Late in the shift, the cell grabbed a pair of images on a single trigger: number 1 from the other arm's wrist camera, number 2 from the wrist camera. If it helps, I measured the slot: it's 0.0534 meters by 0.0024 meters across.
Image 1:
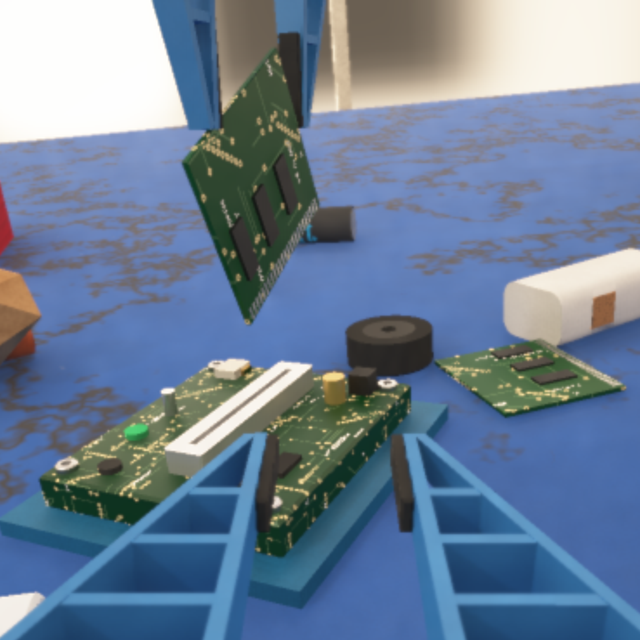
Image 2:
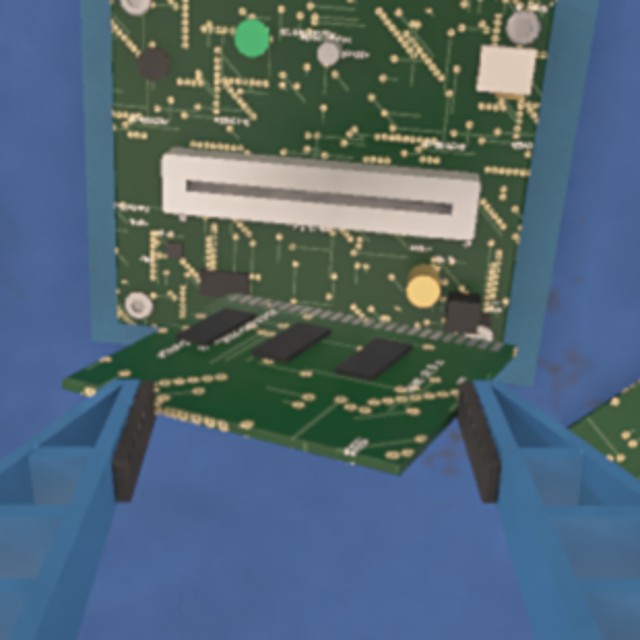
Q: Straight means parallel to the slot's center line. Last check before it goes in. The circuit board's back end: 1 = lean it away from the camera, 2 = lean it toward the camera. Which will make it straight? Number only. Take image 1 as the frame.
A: 1

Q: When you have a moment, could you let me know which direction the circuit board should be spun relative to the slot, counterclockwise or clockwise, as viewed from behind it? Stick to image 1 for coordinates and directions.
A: Clockwise

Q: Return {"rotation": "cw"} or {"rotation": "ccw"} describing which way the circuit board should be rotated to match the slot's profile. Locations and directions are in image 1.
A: {"rotation": "cw"}

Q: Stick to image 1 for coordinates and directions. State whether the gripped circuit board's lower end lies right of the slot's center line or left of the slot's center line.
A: Right

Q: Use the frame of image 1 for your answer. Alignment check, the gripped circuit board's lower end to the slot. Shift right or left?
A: Left

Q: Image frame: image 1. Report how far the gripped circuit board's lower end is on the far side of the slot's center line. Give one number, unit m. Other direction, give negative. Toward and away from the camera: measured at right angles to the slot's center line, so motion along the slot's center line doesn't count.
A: 0.0052

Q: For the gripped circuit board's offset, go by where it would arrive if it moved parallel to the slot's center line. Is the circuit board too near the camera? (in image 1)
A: No

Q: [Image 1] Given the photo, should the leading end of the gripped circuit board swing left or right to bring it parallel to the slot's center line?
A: Left

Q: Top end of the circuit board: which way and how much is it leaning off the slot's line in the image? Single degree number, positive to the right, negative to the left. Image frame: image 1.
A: -11°

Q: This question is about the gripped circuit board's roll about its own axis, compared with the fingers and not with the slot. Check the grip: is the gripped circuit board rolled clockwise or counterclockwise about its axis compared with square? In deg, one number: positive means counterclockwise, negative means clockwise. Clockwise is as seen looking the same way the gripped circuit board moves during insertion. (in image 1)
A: 0

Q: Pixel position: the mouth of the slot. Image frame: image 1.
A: [245, 403]

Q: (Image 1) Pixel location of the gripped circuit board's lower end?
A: [285, 261]

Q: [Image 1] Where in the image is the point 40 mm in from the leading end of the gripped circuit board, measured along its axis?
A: [240, 122]

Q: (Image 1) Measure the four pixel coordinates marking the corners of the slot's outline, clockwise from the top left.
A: [188, 443], [286, 368], [292, 369], [195, 444]

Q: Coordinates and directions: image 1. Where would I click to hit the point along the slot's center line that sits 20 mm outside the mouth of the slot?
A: [236, 336]

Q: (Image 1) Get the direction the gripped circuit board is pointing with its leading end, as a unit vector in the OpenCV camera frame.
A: [0.22, 0.66, 0.72]

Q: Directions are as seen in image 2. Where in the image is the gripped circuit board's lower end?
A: [365, 321]

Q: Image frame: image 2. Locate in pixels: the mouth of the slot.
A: [317, 197]

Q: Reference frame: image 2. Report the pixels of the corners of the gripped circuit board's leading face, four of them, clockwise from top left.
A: [235, 292], [513, 344], [512, 354], [236, 301]

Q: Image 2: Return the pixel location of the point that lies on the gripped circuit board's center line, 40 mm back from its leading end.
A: [238, 408]

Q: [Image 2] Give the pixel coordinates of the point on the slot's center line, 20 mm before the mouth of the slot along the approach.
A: [306, 224]

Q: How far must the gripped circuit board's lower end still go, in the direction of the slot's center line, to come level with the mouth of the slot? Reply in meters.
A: 0.0379 m

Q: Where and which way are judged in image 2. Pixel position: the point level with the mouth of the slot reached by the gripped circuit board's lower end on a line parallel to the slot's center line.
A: [377, 255]

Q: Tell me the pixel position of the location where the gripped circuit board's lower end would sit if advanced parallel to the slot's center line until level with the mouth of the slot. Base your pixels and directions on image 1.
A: [299, 389]
